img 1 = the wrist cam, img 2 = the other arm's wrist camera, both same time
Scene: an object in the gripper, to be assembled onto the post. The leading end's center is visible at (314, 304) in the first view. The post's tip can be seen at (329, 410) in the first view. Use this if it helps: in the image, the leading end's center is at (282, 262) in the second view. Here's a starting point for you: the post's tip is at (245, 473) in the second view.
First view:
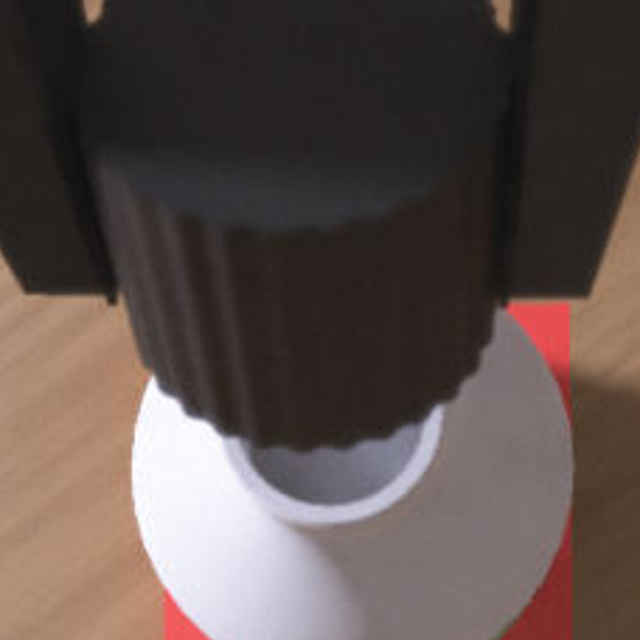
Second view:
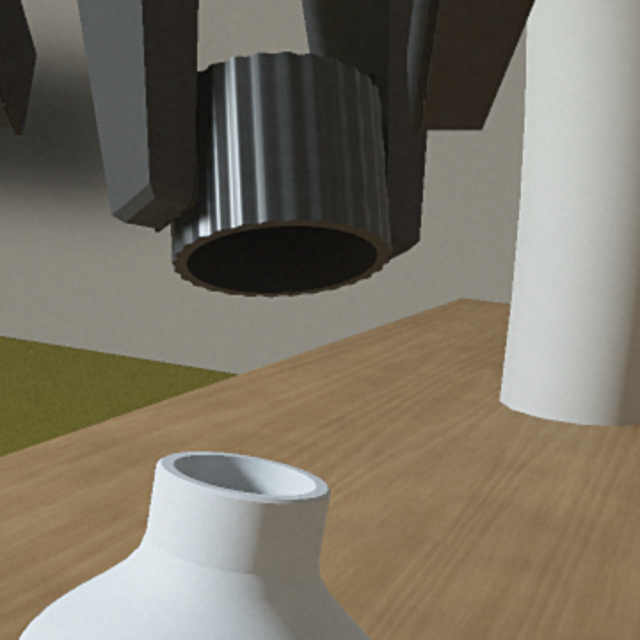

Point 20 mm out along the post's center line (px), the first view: (310, 360)
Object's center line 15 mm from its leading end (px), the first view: (301, 164)
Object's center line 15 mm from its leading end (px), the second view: (276, 164)
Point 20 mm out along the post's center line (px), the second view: (267, 337)
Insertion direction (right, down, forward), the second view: [-0.17, 0.97, 0.18]
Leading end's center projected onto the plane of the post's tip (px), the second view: (247, 470)
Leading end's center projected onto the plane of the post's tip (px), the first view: (343, 394)
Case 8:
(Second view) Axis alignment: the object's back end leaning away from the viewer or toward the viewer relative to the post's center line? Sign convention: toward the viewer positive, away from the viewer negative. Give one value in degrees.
-22
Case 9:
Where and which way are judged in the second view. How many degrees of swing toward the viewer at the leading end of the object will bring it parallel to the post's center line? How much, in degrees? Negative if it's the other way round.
-22
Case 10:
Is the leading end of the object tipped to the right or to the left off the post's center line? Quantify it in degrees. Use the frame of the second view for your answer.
12 degrees right
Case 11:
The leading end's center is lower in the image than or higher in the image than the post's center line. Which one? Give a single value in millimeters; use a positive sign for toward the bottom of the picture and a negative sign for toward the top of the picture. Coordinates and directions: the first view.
-1.8
